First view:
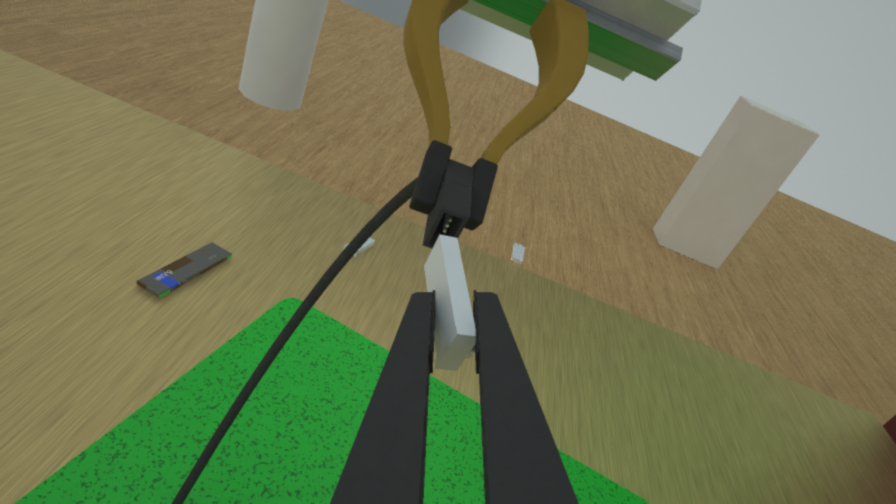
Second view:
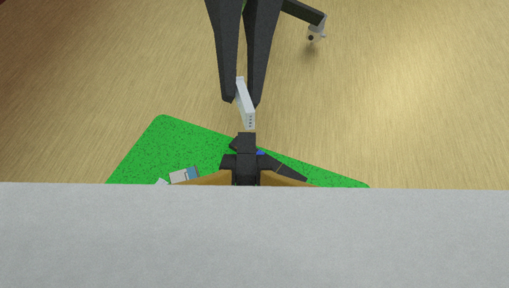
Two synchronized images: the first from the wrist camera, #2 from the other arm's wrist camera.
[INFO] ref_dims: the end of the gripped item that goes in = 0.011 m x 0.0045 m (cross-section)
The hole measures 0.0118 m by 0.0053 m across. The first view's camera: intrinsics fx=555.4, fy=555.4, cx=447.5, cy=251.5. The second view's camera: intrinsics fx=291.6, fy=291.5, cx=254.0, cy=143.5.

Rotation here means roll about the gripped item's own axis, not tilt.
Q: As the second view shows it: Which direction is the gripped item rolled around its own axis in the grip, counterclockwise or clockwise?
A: Counterclockwise
